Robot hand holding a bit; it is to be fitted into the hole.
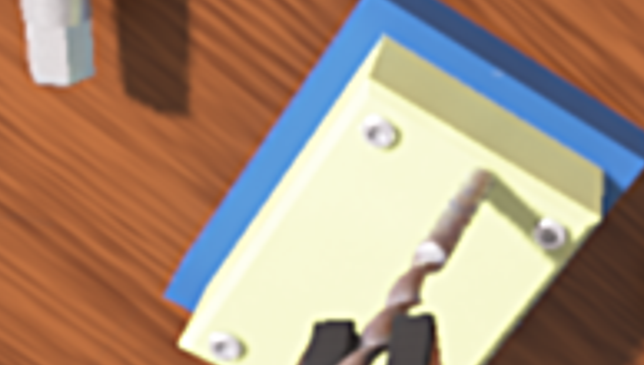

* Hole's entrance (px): (464,215)
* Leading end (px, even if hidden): (480,179)
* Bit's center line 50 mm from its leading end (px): (381,335)
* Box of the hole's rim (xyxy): [447, 200, 481, 230]
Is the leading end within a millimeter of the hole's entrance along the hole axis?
Yes
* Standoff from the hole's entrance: 0 mm
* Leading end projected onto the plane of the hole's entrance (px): (480,178)
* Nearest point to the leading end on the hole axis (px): (464,217)
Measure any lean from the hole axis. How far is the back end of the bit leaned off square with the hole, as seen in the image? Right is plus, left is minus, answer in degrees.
-8.8°
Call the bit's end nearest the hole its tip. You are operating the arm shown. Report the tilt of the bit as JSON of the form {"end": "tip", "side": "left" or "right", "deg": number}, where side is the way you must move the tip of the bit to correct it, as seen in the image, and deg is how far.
{"end": "tip", "side": "left", "deg": 8.8}
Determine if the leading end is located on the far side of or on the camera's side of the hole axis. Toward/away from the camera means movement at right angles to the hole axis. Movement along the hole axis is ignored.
Camera's side
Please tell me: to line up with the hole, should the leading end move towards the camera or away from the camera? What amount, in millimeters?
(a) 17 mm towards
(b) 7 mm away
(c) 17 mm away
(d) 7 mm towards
b
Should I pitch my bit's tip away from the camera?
No.
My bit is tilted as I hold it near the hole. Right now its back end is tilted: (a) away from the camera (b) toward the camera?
b
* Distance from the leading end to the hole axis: 7 mm
